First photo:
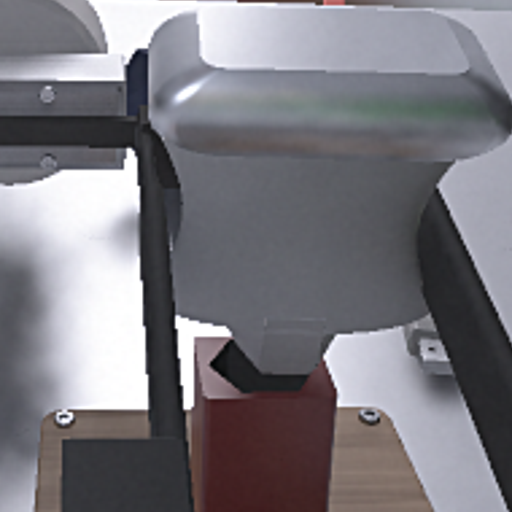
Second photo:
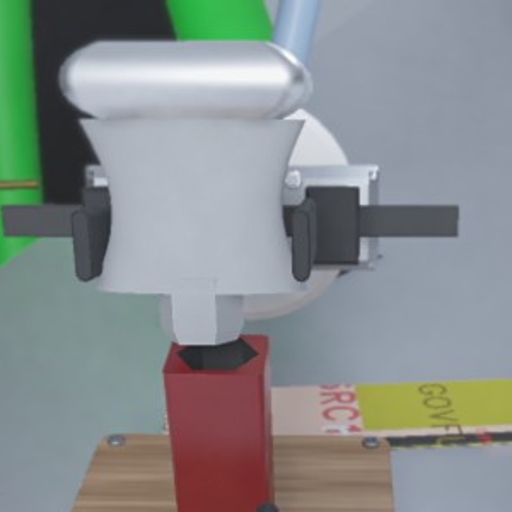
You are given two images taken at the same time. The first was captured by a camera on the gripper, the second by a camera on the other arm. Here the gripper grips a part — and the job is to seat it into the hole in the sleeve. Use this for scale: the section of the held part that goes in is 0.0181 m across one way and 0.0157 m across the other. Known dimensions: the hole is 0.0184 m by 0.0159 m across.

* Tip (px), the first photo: [280, 344]
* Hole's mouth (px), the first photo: [262, 364]
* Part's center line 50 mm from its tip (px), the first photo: [319, 92]
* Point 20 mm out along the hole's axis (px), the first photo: [267, 257]
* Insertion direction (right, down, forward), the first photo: [0.01, 0.94, 0.33]
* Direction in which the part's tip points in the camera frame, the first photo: [0.00, 0.82, 0.57]
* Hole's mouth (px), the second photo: [217, 353]
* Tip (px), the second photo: [202, 339]
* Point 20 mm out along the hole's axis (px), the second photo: [211, 267]
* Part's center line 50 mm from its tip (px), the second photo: [191, 92]
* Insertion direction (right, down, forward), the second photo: [-0.02, 0.84, 0.54]
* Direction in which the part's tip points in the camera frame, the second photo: [0.00, 0.95, 0.30]
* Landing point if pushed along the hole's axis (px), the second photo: [204, 354]
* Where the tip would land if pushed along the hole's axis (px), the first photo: [279, 363]
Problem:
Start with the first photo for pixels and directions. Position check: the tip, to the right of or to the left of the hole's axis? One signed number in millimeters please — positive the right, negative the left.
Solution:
+2.8
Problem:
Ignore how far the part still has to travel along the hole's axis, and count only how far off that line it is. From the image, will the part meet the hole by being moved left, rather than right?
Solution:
Yes
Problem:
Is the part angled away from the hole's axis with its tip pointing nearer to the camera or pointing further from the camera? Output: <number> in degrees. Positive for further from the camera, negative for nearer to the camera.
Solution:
+15
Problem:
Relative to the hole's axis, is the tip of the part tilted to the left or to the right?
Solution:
Left
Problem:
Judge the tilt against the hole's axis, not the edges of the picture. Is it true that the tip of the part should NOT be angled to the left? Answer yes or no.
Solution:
yes
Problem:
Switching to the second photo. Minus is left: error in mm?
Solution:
-2.9 mm
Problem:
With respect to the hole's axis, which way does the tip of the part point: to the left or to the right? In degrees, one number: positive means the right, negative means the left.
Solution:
-2
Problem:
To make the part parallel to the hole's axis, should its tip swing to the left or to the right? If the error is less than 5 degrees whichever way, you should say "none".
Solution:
none
